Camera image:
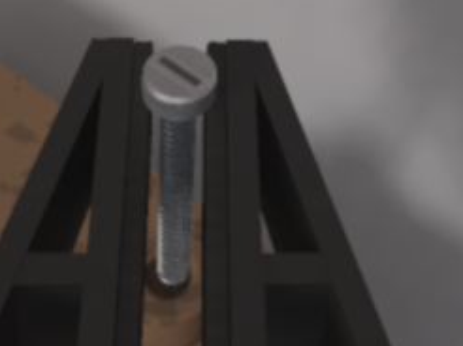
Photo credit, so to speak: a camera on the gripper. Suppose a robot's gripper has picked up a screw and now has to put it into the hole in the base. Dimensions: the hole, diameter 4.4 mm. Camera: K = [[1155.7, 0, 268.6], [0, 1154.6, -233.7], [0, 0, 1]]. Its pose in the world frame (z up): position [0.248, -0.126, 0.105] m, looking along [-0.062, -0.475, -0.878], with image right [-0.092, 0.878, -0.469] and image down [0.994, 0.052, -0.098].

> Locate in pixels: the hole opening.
x=167, y=271

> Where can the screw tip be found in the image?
x=173, y=270

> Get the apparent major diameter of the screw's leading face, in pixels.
32

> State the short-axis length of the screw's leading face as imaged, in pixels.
30

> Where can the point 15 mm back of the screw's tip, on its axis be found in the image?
x=176, y=169

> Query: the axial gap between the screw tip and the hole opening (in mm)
1.3

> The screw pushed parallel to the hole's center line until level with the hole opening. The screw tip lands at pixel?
x=172, y=279

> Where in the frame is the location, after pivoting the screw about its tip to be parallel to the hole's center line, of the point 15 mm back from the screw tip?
x=175, y=163

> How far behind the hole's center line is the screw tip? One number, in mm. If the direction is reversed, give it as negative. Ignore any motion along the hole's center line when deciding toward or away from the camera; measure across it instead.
-0.8

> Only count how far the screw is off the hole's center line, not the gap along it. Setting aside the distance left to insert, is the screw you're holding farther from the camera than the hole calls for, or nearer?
Nearer

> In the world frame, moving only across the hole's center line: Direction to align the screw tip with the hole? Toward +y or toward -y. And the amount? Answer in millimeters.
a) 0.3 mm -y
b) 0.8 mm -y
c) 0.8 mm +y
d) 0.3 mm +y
b

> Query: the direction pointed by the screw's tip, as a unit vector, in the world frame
[0.78, -0.29, -0.55]

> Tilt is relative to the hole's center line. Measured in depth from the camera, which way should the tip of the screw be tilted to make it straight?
Toward the camera

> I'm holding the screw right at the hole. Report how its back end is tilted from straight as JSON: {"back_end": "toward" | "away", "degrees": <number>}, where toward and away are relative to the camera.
{"back_end": "toward", "degrees": 2}

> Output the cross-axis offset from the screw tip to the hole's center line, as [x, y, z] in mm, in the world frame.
[-0.4, -0.8, -0.3]

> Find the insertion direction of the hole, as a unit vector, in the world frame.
[0.80, -0.27, -0.53]

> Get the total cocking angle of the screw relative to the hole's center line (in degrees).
2
